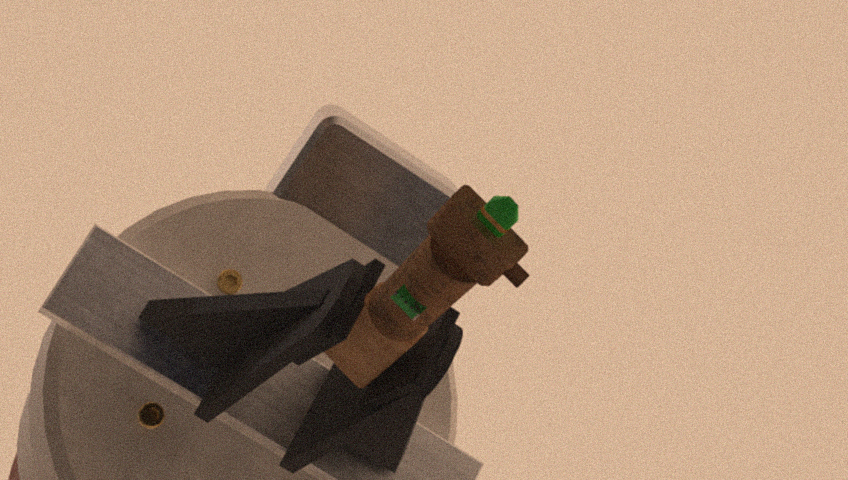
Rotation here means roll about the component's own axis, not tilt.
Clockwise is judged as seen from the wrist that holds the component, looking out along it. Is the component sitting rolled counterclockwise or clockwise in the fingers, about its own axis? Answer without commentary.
Counterclockwise
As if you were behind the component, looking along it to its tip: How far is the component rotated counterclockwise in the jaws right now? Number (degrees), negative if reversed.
17
